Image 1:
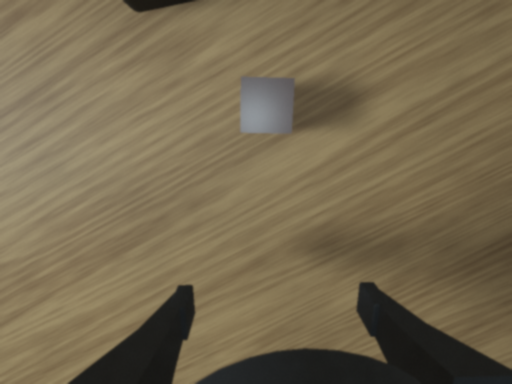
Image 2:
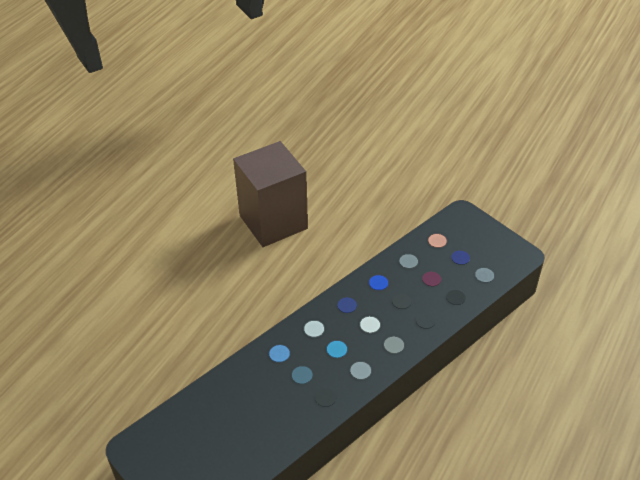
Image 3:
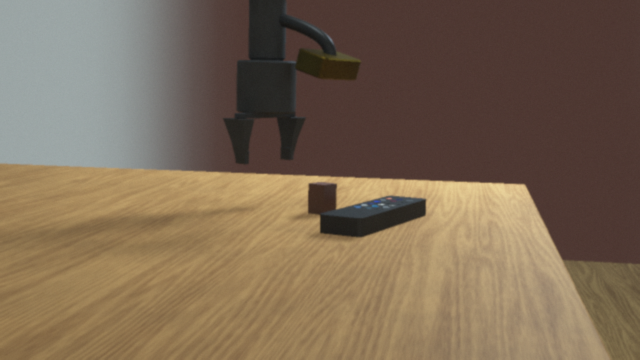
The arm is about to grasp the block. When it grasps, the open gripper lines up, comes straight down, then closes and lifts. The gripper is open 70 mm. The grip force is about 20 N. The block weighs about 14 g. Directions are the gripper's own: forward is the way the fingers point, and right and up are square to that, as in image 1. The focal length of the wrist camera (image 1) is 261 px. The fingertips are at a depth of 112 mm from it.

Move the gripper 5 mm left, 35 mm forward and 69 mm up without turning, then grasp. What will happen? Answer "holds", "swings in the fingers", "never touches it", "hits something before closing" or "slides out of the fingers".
holds

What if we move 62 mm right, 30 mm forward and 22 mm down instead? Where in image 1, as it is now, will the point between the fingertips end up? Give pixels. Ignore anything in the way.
(379, 294)

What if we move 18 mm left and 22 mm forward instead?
(237, 270)

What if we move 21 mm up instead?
(277, 253)

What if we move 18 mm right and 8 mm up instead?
(319, 281)
